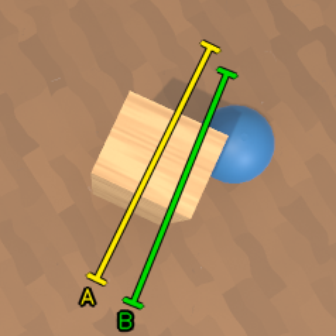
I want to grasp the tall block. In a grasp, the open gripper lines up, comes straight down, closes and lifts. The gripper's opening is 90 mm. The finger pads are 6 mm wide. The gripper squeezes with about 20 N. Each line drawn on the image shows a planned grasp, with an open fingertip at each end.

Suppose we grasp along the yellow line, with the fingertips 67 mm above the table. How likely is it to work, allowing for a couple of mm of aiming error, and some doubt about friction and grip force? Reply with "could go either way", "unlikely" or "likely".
likely
